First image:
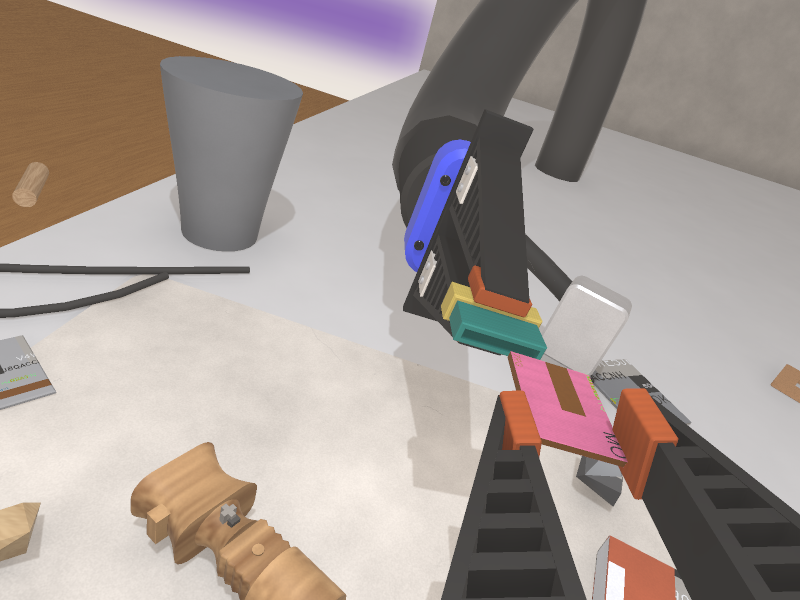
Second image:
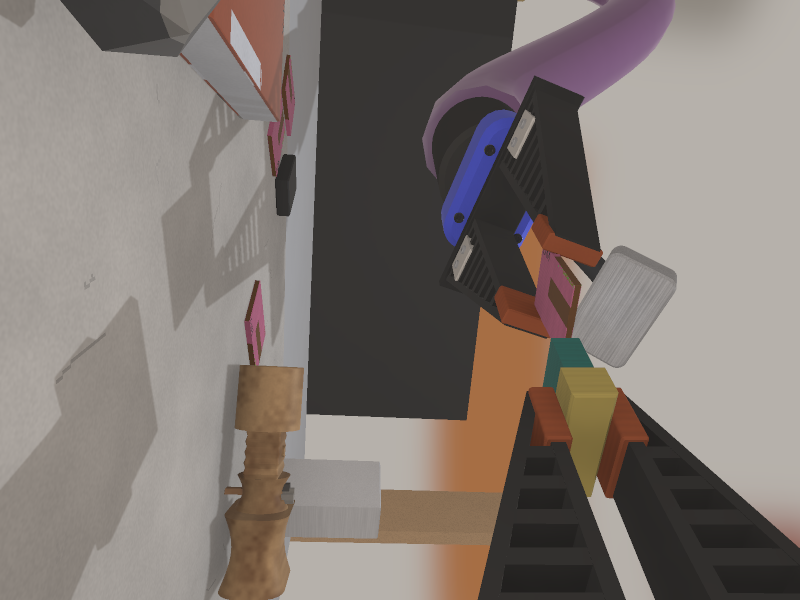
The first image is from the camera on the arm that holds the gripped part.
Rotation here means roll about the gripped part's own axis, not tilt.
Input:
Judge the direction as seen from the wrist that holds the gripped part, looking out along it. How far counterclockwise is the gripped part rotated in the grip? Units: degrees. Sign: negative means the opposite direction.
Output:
-20
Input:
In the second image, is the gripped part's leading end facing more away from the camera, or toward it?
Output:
Toward
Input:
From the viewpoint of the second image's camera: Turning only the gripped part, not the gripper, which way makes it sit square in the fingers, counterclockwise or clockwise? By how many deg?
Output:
20° clockwise
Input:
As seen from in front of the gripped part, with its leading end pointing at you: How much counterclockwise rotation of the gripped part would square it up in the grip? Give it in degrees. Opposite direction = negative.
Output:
-20
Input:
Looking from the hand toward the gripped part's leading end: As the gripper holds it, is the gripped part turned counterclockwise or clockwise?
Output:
Clockwise
